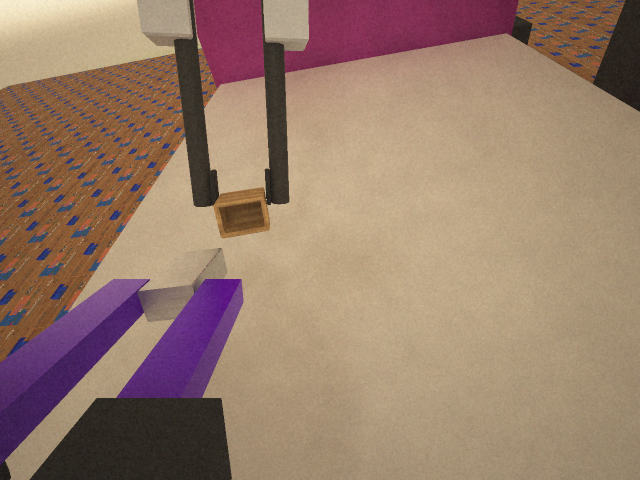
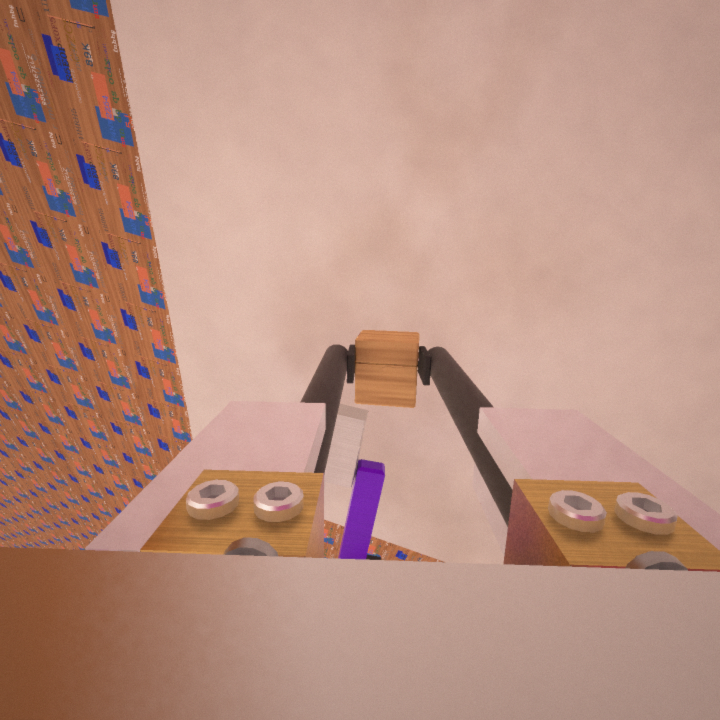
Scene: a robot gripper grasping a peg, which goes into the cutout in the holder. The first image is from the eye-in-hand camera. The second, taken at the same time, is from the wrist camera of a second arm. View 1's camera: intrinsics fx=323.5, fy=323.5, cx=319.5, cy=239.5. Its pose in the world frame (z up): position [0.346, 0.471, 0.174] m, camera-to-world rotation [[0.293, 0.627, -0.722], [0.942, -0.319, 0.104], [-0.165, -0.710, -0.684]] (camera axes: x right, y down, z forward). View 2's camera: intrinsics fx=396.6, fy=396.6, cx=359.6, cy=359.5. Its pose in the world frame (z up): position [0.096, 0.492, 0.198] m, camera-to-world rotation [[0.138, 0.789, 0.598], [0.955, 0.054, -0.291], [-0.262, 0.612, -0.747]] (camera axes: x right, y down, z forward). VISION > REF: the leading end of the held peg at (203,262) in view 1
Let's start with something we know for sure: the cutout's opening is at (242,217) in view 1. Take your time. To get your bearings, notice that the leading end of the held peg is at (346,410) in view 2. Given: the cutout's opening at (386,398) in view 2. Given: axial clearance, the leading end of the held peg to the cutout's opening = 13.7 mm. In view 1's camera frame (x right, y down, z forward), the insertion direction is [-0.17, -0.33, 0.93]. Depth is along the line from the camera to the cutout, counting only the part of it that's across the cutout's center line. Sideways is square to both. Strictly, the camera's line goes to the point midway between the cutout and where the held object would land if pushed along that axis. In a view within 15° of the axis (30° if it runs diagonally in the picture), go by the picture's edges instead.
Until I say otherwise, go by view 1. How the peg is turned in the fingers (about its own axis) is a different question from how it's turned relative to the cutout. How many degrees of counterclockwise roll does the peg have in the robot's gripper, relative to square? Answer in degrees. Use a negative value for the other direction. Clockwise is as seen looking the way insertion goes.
7
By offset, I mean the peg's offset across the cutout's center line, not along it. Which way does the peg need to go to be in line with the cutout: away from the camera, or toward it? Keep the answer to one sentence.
It needs to go toward the camera.
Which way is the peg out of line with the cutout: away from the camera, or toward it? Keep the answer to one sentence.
It is out of line away from the camera.
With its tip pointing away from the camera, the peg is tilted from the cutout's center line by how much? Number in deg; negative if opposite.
-4
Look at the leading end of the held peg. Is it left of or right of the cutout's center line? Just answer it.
left
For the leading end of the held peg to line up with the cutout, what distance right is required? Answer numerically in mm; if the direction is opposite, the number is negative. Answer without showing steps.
10.3
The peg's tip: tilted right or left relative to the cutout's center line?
right
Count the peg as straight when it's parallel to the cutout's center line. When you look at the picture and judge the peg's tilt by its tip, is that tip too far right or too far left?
The tip is too far right.
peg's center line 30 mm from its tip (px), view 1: (177,294)
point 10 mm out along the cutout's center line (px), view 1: (241,223)
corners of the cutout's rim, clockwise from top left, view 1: (218,208), (260,201), (265,227), (224,234)
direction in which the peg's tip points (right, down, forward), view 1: [0.00, -0.33, 0.94]
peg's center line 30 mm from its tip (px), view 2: (336,464)
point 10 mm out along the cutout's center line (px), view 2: (385,419)
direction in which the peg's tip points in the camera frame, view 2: [0.18, -0.94, -0.29]
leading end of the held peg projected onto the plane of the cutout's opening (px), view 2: (346,383)
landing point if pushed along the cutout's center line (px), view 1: (208,252)
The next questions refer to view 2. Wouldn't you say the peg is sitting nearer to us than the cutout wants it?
No
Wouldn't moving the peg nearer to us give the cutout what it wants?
Yes
